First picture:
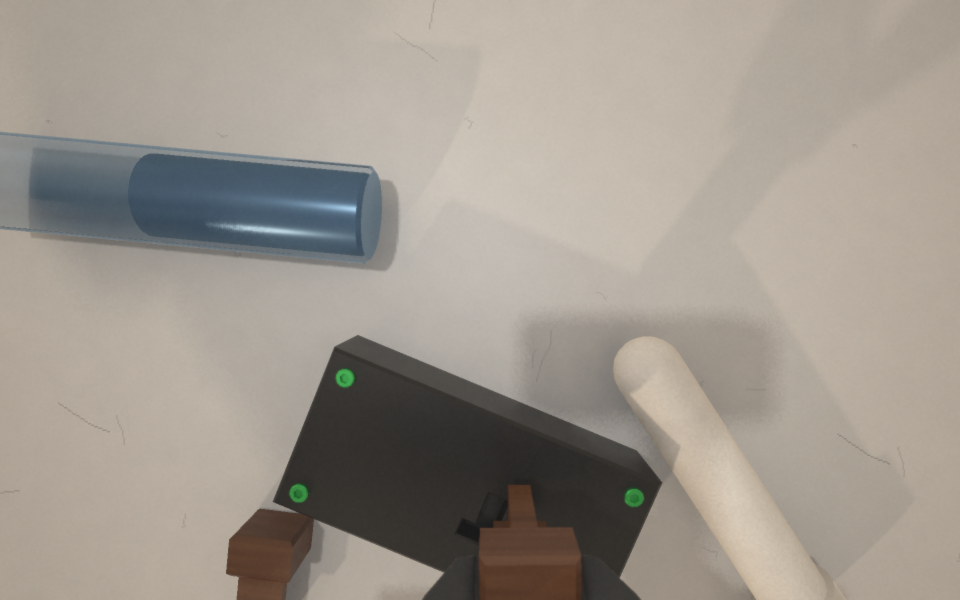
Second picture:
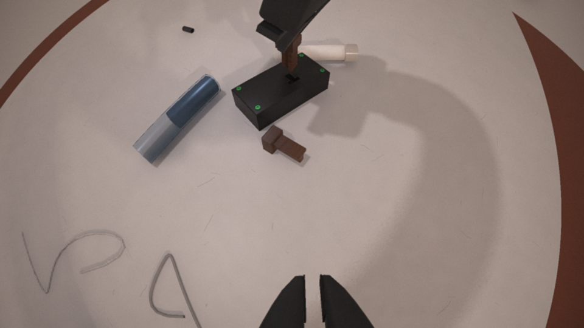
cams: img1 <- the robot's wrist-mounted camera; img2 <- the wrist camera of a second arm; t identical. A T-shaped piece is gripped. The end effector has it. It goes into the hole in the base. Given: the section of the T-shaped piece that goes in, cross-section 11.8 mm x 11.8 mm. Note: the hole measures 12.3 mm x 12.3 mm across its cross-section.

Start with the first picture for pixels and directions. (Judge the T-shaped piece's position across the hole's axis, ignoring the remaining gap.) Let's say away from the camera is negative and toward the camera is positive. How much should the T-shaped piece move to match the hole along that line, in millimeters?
-5.5 mm

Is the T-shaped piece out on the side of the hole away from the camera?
No

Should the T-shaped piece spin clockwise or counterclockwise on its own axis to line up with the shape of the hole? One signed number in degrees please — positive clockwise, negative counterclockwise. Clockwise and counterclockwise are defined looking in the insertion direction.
24

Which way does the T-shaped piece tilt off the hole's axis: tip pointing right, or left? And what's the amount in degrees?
0°
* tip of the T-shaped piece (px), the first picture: [519, 509]
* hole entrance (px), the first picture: [489, 521]
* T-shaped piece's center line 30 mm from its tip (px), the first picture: [528, 589]
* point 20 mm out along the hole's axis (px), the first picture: [489, 568]
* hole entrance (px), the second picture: [291, 77]
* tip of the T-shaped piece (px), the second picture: [288, 66]
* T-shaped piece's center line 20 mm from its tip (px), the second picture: [288, 49]
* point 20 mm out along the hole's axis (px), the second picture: [291, 61]
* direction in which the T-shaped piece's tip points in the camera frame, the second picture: [0.00, 0.45, 0.89]
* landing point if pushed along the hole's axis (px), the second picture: [288, 71]
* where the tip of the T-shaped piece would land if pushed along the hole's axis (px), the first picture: [517, 497]

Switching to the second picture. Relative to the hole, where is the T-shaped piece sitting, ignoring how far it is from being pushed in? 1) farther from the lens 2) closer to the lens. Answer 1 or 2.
1
